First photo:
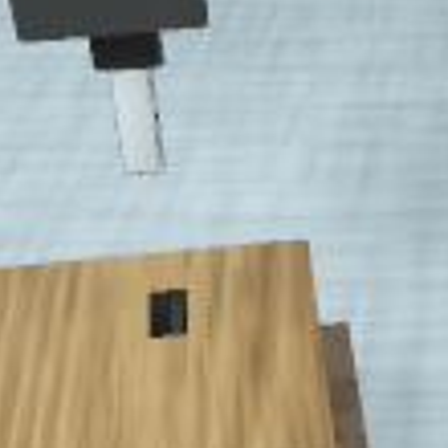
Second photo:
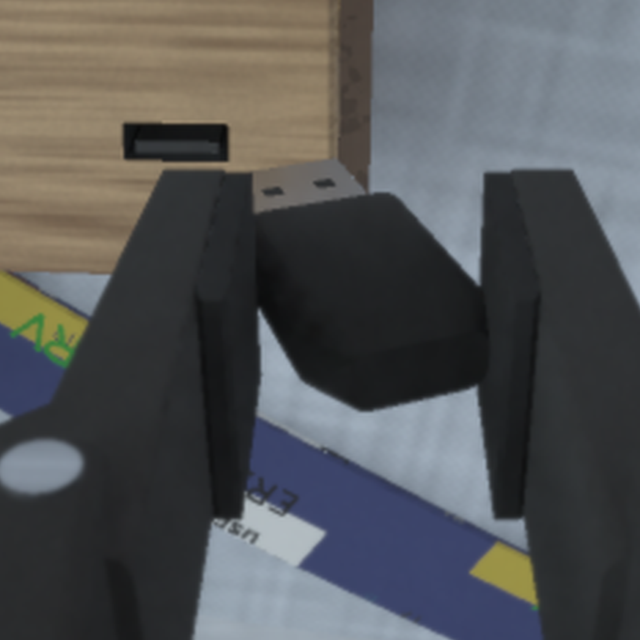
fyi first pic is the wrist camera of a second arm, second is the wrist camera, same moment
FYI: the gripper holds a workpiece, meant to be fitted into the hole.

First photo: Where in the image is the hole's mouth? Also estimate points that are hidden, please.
[168, 312]
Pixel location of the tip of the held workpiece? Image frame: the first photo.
[145, 172]
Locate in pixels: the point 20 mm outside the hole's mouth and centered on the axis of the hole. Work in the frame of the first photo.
[139, 153]
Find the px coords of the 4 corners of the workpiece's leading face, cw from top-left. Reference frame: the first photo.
[123, 175], [130, 172], [166, 168], [162, 172]
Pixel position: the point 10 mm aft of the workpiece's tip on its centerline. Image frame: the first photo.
[133, 86]
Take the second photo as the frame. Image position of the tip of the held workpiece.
[282, 185]
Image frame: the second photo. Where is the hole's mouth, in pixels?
[175, 142]
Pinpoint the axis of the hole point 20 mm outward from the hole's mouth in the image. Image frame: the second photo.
[147, 221]
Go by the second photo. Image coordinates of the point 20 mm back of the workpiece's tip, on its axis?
[348, 275]
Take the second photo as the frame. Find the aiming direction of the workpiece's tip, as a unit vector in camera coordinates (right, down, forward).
[-0.35, -0.37, 0.86]
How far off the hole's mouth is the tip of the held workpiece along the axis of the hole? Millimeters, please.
12 mm
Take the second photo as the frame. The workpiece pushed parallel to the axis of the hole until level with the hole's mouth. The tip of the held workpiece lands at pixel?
[289, 138]
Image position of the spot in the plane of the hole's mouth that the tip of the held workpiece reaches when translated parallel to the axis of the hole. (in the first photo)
[162, 266]
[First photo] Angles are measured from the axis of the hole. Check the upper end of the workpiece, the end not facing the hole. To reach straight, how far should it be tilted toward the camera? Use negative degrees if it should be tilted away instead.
21°
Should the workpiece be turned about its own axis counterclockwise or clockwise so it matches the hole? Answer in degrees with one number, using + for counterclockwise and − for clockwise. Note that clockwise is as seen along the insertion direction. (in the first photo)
-1
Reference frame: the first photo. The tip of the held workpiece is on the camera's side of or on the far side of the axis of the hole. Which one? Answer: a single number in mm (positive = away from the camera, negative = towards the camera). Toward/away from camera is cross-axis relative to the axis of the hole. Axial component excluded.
13
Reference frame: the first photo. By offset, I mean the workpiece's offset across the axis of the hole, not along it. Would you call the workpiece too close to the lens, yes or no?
No
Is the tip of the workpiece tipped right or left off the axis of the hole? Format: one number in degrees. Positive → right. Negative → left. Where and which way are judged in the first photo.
-2
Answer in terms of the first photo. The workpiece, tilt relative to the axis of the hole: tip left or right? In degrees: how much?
2° left
